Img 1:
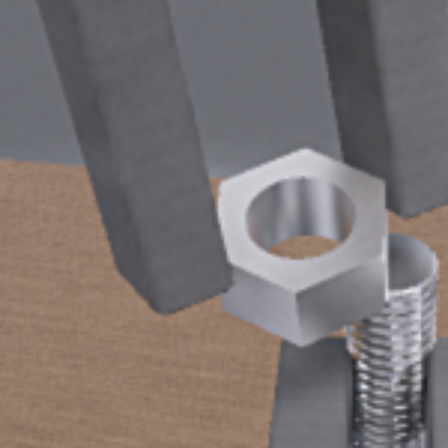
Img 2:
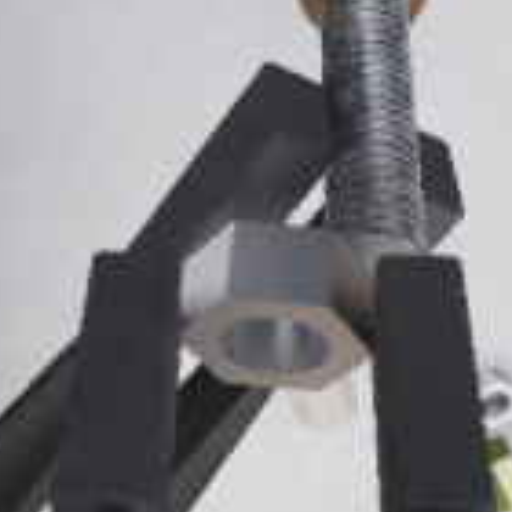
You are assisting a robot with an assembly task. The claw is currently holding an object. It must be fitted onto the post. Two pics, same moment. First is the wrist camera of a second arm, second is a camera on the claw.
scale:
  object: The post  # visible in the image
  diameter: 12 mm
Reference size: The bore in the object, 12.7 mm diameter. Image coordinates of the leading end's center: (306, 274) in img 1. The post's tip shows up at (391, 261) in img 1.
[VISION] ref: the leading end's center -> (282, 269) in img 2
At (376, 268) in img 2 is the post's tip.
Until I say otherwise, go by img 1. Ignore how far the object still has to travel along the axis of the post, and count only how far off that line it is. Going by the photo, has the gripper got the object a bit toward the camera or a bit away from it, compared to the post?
A bit toward the camera, 3.8 mm.
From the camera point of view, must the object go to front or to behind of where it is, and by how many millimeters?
To behind, 3.8 mm
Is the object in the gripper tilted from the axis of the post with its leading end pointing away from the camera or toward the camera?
Away
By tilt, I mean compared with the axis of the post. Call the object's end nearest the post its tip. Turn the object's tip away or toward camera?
toward
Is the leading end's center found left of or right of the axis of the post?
Left
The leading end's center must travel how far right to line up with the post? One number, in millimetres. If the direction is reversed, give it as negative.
+10.3
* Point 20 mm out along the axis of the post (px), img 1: (392, 128)
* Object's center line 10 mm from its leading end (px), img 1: (300, 218)
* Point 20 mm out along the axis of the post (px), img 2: (383, 414)
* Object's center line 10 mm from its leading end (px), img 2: (274, 345)
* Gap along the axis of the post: 1.6 mm
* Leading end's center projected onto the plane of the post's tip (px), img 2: (282, 258)
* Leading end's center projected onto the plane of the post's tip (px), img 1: (307, 284)
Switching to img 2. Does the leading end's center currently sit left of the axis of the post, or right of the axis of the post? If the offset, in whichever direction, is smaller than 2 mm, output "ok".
Left
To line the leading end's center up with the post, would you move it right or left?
Right
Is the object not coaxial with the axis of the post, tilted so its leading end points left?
No
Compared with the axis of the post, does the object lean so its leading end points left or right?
Right
